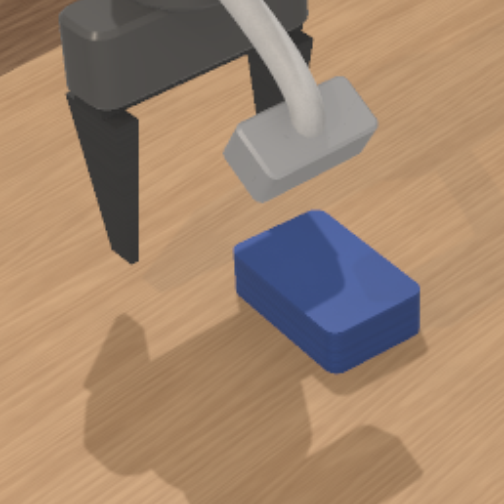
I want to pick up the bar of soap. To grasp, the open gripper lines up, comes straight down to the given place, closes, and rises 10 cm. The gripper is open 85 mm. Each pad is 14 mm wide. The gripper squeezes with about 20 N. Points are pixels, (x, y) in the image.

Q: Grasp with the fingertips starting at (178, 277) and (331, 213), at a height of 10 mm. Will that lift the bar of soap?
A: No.
